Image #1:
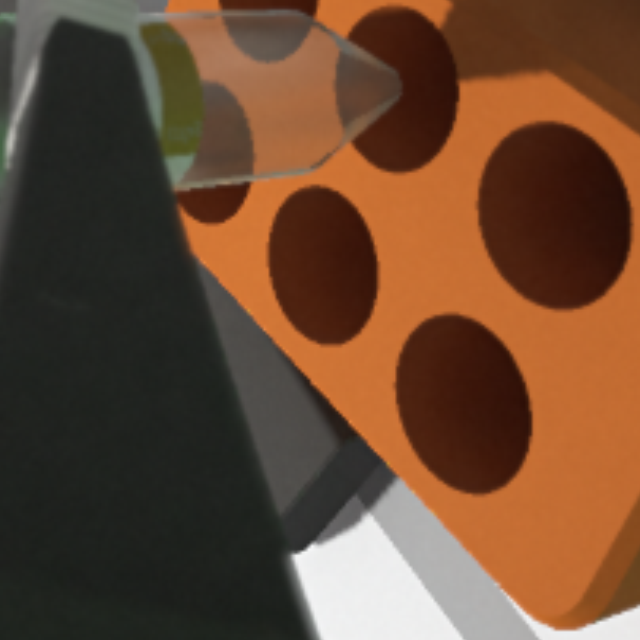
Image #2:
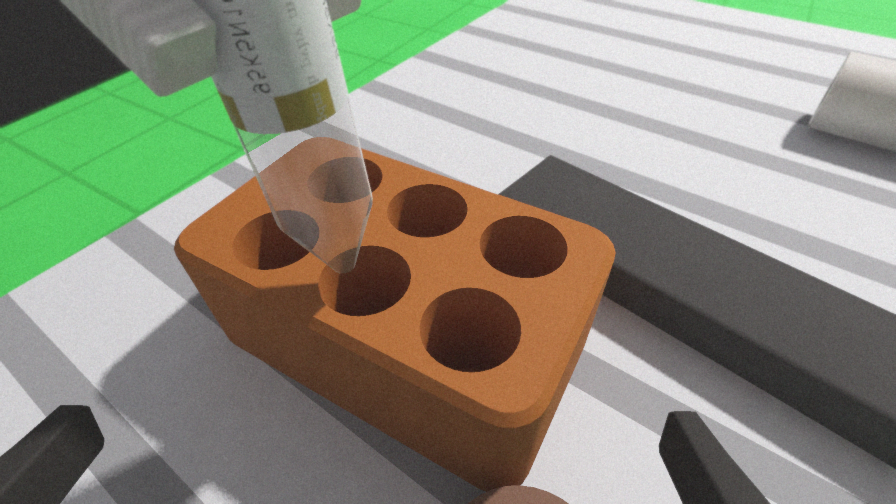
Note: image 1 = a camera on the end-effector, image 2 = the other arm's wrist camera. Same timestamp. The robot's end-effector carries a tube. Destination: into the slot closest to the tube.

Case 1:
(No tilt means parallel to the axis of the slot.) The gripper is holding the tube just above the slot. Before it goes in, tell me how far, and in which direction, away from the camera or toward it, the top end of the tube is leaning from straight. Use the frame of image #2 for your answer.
2 degrees, away from the camera
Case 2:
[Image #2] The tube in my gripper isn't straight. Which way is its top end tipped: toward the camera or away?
Away from the camera.
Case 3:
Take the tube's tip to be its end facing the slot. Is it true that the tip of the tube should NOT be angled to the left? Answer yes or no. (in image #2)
no
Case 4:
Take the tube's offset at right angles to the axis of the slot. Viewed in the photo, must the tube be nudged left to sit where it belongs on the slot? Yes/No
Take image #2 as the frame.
No
